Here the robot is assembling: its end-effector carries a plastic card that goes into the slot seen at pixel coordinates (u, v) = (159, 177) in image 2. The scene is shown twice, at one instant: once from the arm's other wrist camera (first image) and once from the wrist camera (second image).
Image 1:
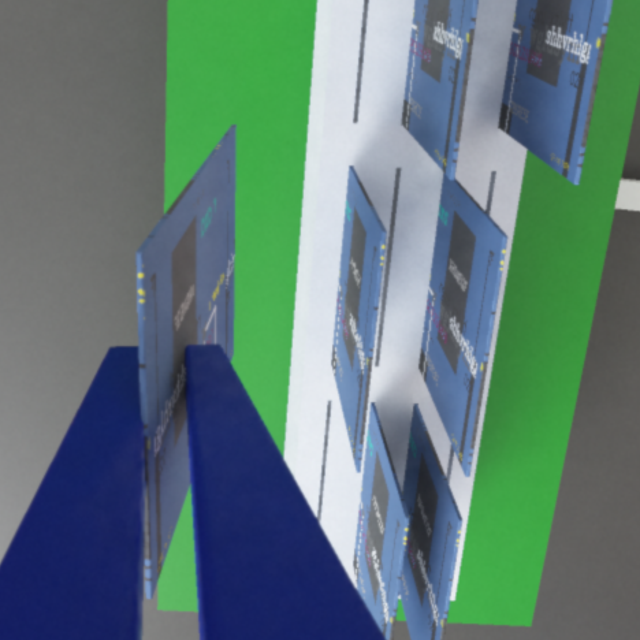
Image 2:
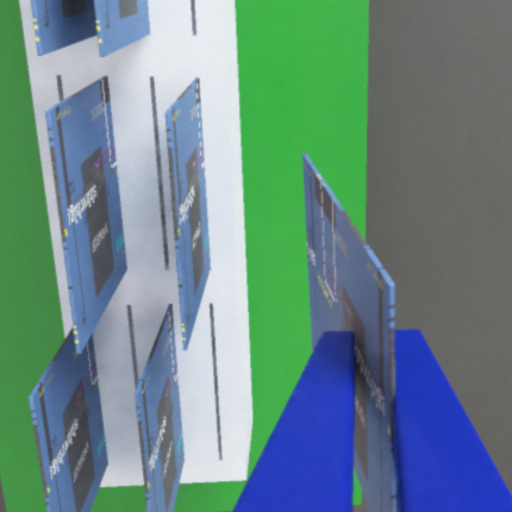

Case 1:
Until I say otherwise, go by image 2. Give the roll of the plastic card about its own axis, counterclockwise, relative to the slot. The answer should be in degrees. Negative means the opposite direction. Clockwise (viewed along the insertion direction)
2
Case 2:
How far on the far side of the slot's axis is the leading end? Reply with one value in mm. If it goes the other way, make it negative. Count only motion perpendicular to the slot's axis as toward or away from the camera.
2.4
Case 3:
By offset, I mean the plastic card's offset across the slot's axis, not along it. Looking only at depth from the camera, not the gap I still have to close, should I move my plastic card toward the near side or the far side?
Toward the near side.
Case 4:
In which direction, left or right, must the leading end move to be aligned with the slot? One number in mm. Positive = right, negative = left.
-42.4
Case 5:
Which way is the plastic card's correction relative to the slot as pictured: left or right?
Left
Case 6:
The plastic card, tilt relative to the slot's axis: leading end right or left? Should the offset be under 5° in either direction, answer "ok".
left
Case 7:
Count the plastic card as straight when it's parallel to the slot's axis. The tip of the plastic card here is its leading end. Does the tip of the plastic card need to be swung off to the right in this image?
Yes.
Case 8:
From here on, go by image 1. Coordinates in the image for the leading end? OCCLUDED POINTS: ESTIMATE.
[233, 244]
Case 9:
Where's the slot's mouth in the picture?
[387, 271]
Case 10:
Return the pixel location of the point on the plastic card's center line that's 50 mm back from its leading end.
[192, 333]
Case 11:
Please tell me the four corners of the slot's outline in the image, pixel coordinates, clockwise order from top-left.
[395, 171], [400, 171], [379, 363], [374, 363]
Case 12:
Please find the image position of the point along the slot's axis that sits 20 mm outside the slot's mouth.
[401, 301]
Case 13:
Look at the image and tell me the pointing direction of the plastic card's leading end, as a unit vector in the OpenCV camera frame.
[0.17, -0.34, 0.92]
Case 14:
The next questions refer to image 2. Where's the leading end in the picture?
[309, 256]
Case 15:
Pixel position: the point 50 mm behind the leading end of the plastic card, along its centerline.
[348, 341]
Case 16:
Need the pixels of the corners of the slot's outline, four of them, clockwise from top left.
[149, 80], [154, 80], [169, 267], [165, 267]
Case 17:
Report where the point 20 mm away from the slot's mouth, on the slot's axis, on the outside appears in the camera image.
[146, 198]
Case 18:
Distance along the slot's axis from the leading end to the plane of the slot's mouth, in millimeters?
25.0 mm
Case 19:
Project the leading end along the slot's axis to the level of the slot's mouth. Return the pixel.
[308, 226]
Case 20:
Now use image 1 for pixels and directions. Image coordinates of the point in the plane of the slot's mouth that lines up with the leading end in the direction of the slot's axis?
[232, 211]
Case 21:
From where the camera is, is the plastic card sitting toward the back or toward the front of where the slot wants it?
front
